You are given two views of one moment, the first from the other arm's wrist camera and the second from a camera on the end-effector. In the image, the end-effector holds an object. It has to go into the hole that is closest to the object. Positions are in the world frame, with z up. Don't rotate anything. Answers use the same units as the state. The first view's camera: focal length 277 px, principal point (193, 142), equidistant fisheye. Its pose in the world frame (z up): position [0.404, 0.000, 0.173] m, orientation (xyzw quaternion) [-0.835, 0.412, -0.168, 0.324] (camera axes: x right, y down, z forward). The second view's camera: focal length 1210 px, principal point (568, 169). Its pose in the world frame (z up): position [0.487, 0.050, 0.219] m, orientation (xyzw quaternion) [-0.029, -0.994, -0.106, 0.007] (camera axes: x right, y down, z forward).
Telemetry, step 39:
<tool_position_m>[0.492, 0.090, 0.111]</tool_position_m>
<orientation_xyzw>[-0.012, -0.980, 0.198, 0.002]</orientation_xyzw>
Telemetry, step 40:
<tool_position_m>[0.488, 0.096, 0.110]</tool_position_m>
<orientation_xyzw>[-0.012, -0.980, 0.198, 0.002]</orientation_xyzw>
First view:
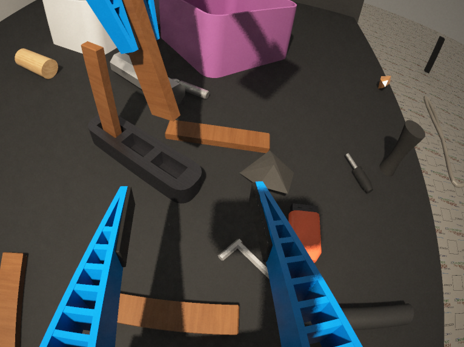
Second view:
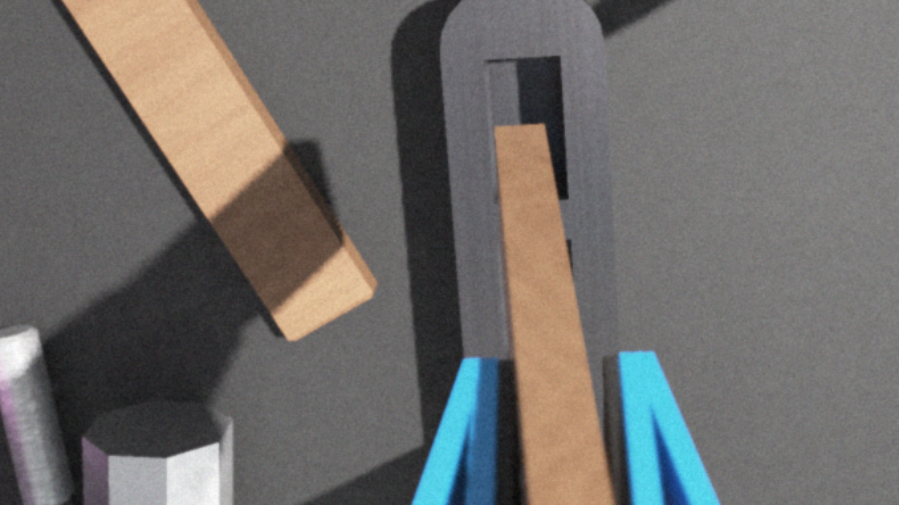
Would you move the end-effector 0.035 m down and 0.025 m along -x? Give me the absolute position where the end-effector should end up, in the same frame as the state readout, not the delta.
[0.463, 0.096, 0.075]
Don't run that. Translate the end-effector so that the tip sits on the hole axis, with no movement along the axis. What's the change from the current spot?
[0.000, 0.001, 0.000]
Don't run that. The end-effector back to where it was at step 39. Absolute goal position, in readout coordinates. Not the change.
[0.492, 0.090, 0.111]
